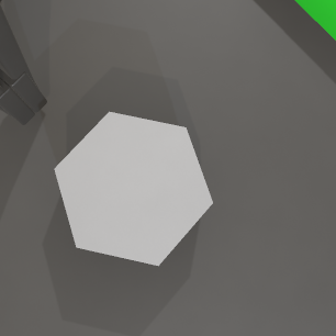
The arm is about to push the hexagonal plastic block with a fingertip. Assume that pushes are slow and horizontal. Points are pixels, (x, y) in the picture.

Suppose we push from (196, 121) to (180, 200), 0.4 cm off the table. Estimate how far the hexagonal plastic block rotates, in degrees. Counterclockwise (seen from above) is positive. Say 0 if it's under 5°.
-36
